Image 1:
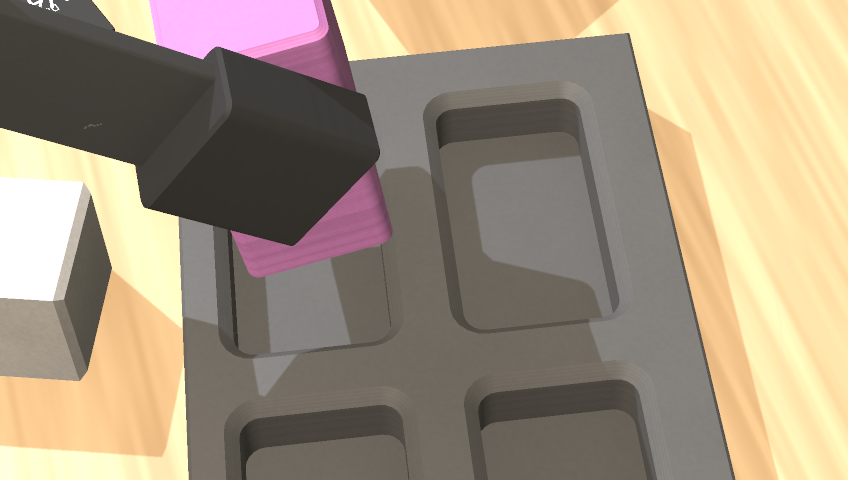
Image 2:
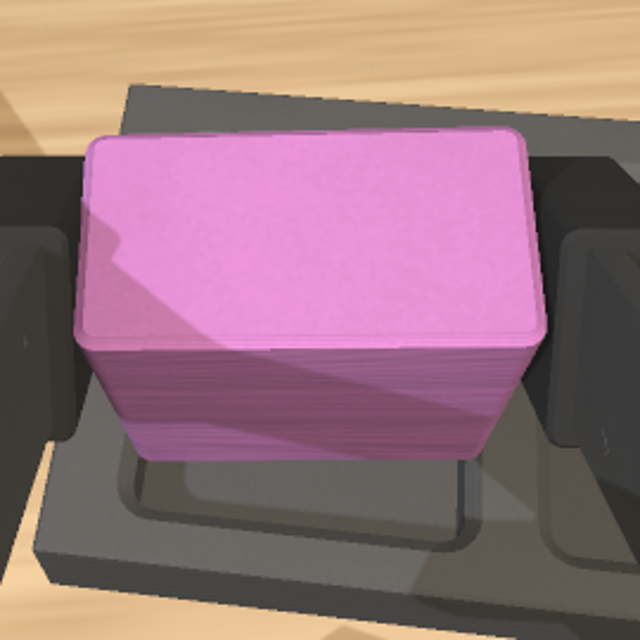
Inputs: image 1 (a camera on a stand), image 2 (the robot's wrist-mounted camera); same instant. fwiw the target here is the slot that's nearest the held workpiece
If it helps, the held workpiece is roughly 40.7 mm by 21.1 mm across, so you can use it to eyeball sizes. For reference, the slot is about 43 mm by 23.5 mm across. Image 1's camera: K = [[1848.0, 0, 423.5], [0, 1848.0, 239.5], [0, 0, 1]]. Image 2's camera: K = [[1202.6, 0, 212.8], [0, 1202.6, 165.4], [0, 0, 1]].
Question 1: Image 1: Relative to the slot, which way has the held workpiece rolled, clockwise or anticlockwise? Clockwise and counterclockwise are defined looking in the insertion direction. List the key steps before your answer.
Across its lower end, its midline runs from (236,173) to (362,138)
Matched to the slot, that would run from (235,168) to (363,143)
So it's rolled about 6° anticlockwise
Answer: Anticlockwise
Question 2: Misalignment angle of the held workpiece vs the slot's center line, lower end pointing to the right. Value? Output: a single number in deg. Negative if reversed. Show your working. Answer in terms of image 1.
Lower end at (299,156)
30 mm back along its center line: (248,18)
If it were straight, that would be at (280,14)
The difference has a component of 31.8 px to the left
At about 7.52 px/mm, that's 31.8 / 7.52 = 4.2 mm
Its top leans asin(4.2 / 30) = 8° that way, so its lower end points to the right
Answer: +8
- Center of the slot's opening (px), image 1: (302,224)
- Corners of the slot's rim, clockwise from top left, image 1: (220,124), (365,109), (392,332), (233,349)
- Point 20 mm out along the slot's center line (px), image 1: (291,141)
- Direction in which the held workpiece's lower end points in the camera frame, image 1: [0.17, 0.58, 0.80]
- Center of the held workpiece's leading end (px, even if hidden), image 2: (305,375)
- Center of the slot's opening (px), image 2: (302,433)
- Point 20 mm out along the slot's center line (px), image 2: (305,369)
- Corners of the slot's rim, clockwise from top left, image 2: (155,338), (467,368), (466,539), (128,502)
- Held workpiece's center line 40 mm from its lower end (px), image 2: (304,249)
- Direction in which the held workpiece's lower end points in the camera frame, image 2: [0.07, 0.44, 0.89]
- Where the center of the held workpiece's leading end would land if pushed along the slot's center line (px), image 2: (303,427)
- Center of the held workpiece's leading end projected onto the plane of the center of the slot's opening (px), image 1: (308,223)
